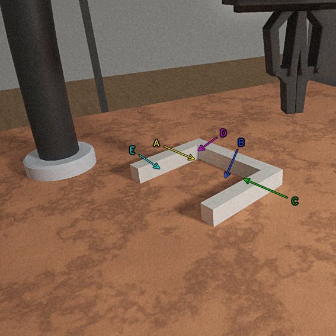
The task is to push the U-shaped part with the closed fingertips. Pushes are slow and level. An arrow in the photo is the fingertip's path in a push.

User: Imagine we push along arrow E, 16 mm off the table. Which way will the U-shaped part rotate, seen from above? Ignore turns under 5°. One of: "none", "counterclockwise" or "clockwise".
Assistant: counterclockwise
